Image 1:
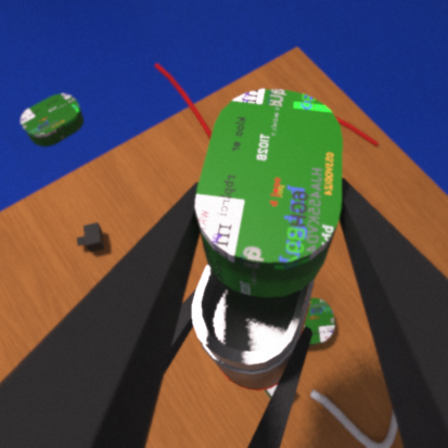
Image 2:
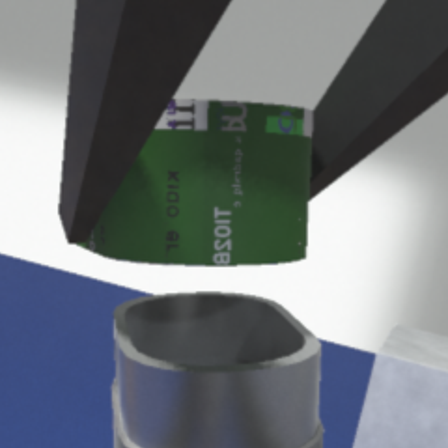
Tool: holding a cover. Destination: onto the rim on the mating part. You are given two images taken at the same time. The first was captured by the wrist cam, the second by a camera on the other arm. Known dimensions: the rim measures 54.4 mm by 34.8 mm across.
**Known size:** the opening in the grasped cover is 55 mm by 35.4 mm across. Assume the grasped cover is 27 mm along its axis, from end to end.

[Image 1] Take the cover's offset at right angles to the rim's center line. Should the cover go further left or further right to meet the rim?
left
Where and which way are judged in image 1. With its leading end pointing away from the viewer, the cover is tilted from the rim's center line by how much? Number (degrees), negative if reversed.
-3.1
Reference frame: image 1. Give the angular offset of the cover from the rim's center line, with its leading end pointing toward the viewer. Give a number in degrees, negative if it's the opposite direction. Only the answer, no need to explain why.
+3.1
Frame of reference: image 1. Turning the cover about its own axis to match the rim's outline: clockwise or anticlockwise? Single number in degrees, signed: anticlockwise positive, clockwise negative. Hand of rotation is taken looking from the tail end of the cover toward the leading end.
-11.8
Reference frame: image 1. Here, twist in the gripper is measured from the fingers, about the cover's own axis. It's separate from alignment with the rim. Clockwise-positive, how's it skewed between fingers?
+8.0°
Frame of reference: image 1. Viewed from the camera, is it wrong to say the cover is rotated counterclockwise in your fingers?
Yes
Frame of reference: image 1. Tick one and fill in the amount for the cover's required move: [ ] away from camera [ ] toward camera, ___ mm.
Toward camera, 18 mm
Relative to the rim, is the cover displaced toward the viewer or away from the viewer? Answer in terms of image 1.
Away from the viewer
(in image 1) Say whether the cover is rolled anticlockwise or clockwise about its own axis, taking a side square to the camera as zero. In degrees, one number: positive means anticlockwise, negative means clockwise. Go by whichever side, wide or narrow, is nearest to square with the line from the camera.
-3.0
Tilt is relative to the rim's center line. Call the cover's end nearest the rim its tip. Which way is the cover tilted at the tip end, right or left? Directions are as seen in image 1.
Left
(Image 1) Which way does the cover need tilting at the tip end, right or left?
Right
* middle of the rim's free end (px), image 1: [258, 272]
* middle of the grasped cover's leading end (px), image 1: [270, 207]
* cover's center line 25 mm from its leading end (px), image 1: [273, 166]
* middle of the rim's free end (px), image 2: [209, 324]
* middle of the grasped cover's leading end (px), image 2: [184, 249]
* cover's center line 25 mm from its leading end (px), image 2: [185, 124]
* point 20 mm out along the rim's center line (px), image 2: [209, 218]
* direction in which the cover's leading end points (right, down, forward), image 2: [-0.02, 0.98, 0.21]
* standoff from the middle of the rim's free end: 11 mm
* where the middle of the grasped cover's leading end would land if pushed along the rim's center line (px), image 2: [185, 301]
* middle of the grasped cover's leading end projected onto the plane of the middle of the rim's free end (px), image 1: [271, 220]
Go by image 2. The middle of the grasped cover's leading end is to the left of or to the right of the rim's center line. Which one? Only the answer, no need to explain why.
left
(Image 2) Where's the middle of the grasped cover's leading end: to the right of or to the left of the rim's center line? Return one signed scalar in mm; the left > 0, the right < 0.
+5
